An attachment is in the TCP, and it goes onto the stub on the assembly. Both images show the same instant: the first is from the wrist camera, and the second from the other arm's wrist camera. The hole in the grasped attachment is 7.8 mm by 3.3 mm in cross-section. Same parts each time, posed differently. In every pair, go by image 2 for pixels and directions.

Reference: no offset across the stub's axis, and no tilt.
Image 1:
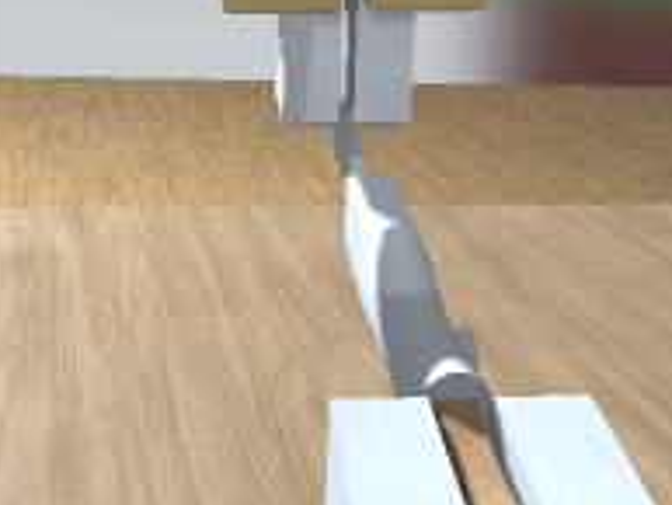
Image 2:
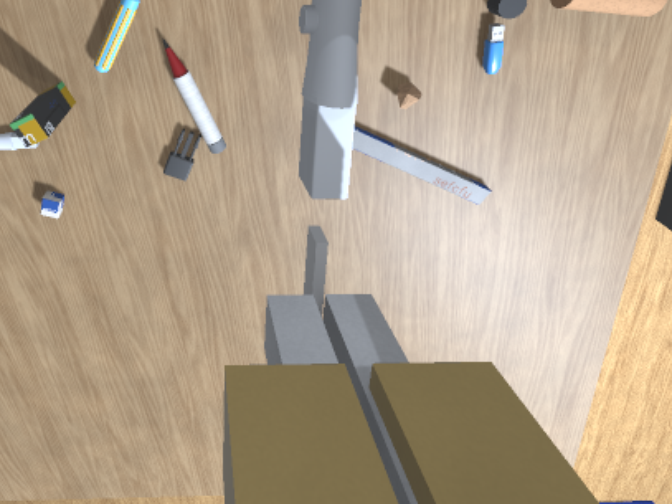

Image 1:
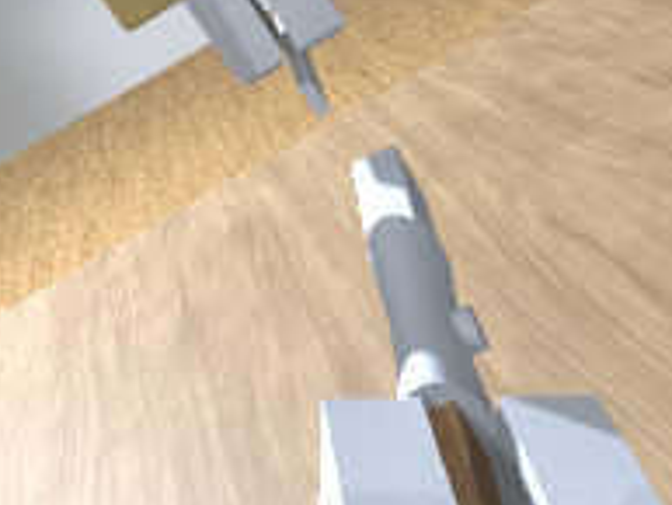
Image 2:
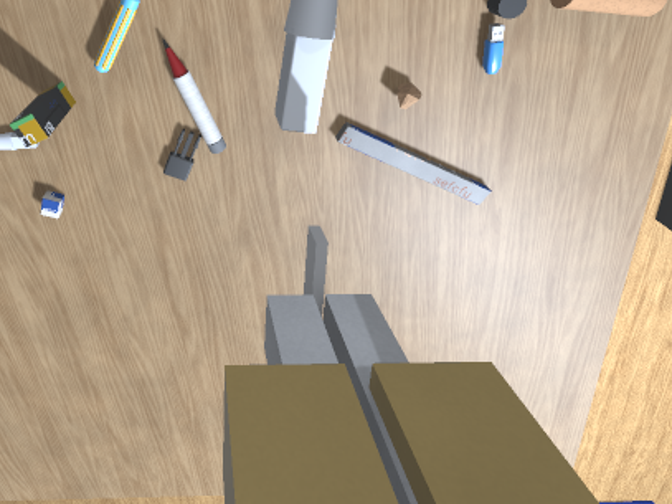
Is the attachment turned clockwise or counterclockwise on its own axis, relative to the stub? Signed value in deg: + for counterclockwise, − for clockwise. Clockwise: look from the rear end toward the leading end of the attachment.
-3

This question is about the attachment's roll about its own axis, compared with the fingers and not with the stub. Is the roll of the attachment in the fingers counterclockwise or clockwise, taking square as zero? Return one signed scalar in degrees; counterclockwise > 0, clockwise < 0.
29

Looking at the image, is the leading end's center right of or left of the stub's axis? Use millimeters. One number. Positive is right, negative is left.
-6.8

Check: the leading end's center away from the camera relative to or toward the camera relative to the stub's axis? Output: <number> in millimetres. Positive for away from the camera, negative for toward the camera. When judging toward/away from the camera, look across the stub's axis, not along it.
5.1

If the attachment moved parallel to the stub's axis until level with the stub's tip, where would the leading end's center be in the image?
[288, 218]

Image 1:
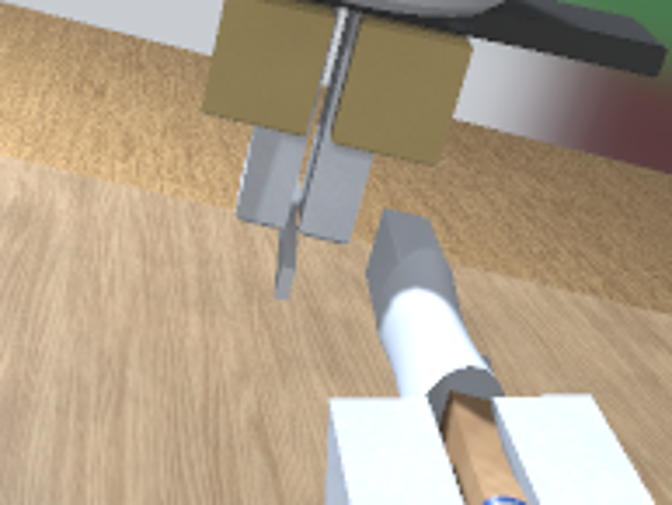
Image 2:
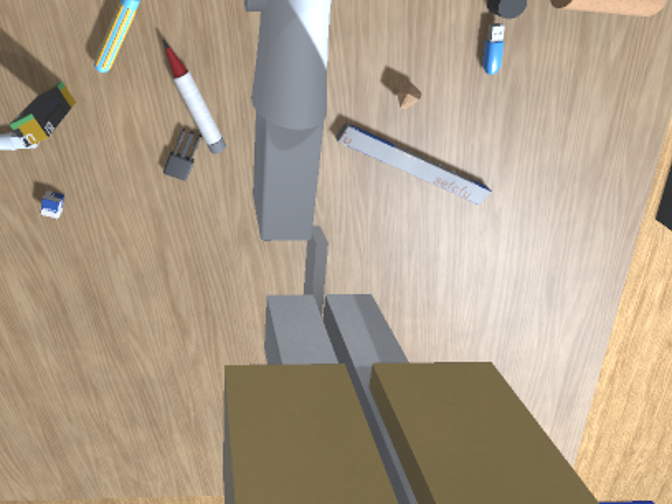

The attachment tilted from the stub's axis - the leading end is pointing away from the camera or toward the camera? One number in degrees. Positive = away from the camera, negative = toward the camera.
9

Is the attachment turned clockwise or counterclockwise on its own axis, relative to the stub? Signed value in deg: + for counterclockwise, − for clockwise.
-1

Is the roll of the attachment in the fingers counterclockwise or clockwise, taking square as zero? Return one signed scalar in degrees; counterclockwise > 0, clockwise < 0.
-14

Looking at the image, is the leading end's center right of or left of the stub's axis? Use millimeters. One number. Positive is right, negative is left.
-7.1

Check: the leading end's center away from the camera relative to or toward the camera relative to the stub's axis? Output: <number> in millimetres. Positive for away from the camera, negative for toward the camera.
-26.8

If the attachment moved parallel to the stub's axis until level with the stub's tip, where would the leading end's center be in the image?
[275, 310]

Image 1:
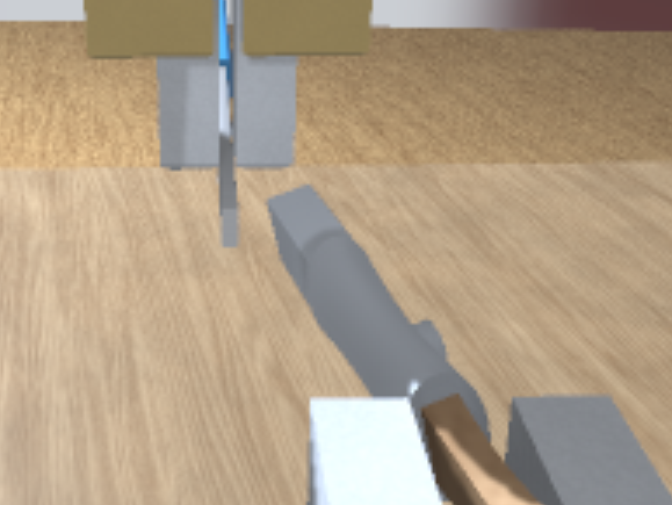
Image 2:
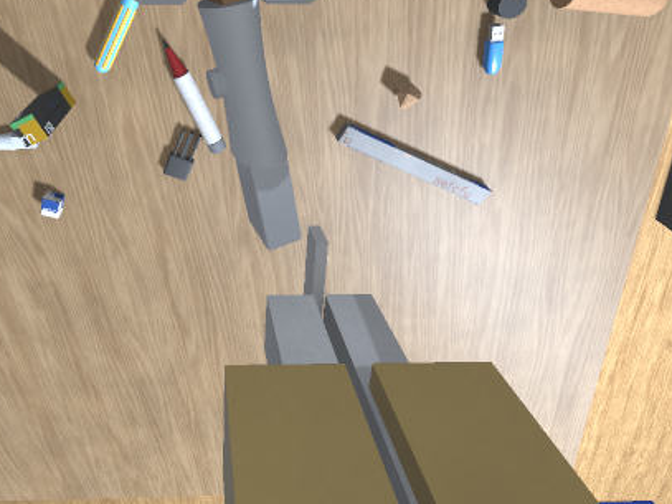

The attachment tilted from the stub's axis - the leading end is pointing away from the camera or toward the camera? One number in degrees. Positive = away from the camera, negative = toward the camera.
9

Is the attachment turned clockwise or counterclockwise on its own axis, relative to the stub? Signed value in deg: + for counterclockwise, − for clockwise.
13

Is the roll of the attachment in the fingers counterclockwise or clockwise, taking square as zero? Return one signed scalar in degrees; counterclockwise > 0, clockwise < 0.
13

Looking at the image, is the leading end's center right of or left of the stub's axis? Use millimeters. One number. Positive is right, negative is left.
-9.4

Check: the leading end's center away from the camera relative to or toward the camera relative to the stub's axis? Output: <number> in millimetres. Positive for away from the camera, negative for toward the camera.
-5.1

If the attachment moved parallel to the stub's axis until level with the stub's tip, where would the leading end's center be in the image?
[273, 240]

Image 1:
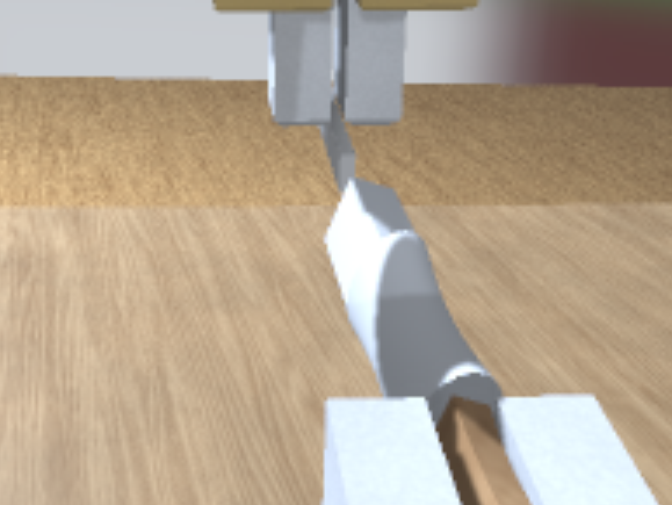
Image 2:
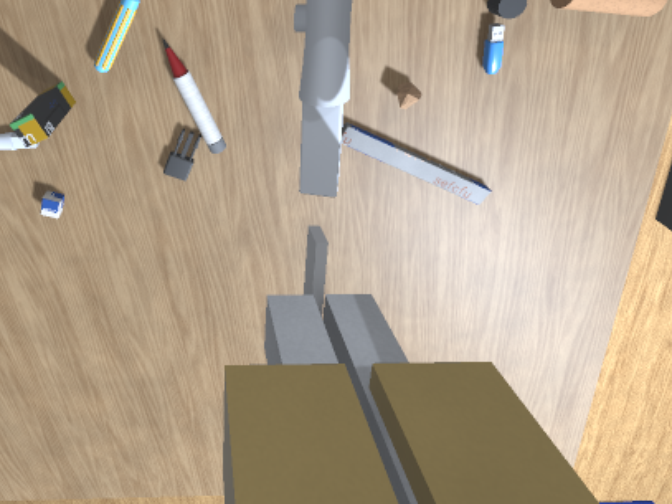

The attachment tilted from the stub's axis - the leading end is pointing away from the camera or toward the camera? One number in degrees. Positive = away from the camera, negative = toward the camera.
2

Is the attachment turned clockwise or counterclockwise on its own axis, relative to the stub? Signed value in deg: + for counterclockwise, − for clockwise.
-20

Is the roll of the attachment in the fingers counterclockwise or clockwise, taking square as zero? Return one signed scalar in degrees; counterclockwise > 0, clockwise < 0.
-20

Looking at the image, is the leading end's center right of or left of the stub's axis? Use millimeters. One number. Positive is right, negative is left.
-0.4

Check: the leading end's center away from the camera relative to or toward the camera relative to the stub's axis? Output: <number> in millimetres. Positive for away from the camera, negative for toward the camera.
1.2

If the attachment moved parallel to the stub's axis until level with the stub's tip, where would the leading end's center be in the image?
[316, 230]

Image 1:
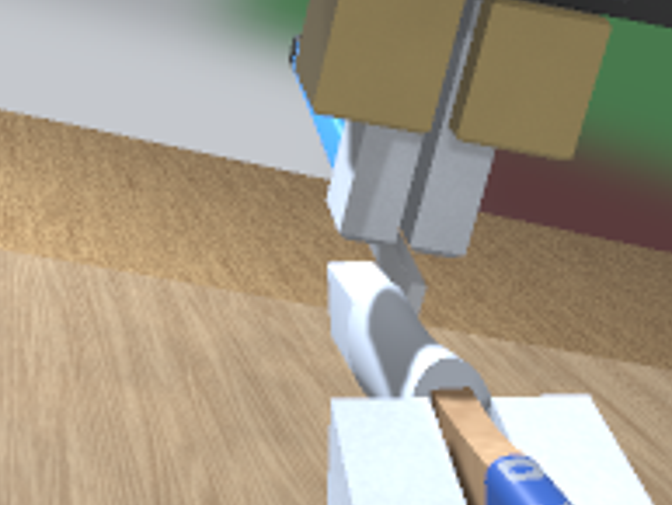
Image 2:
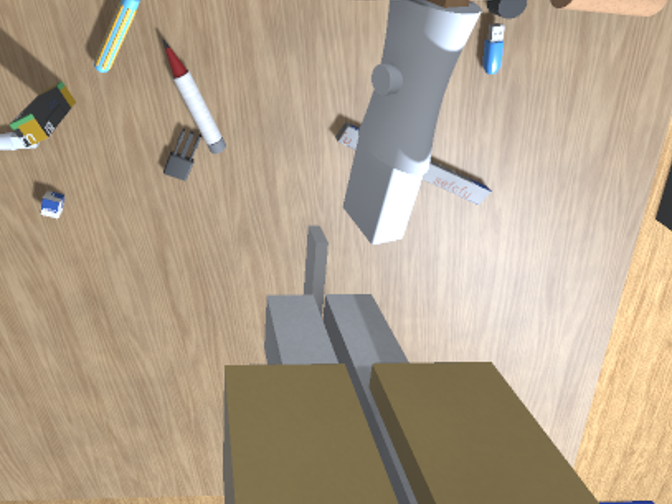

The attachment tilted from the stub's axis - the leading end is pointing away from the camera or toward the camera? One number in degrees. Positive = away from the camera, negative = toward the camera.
13

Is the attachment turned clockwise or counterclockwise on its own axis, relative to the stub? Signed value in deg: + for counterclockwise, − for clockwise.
14

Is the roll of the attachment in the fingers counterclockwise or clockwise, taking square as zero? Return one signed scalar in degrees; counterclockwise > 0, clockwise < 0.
2

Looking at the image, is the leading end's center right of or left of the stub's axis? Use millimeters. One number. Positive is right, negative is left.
10.9

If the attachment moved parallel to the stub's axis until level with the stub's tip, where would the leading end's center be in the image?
[369, 235]
